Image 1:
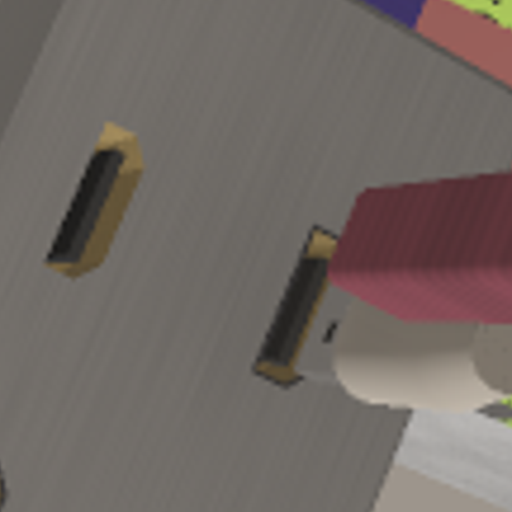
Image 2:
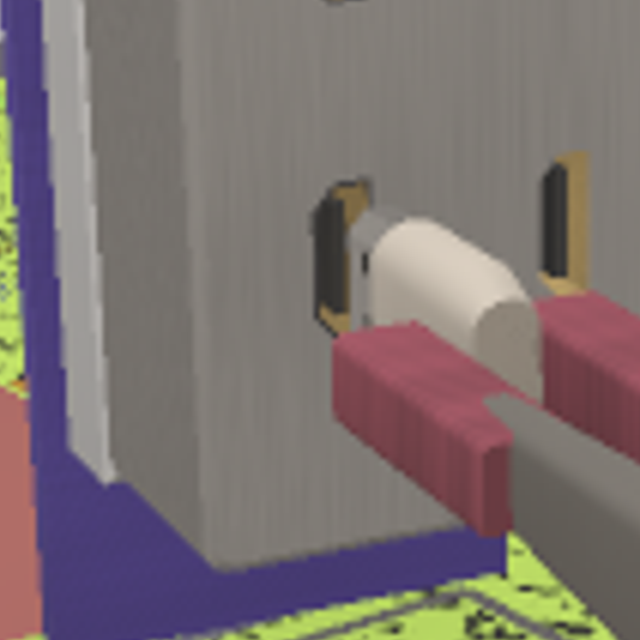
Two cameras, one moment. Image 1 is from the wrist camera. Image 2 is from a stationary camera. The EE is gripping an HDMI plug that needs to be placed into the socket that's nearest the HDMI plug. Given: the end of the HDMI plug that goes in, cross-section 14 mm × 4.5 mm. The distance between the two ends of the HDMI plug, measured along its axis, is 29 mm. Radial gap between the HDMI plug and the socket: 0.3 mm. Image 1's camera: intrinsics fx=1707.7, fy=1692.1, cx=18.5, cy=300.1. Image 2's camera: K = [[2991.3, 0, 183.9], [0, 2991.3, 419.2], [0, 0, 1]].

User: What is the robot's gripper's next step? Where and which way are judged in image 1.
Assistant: It's lined up and straight, so slide it straight in.
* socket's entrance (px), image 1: (309, 310)
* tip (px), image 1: (340, 311)
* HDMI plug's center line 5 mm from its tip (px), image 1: (367, 311)
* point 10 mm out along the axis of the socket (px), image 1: (361, 311)
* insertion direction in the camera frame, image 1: [-0.31, 0.00, 0.95]
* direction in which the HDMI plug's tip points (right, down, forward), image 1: [-0.31, 0.00, 0.95]
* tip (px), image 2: (370, 278)
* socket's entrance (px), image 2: (343, 261)
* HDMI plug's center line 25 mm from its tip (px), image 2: (488, 358)
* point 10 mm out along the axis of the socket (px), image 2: (386, 290)
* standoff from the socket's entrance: 6.3 mm
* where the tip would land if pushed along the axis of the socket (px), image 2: (344, 260)
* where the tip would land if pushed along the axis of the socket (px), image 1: (308, 311)
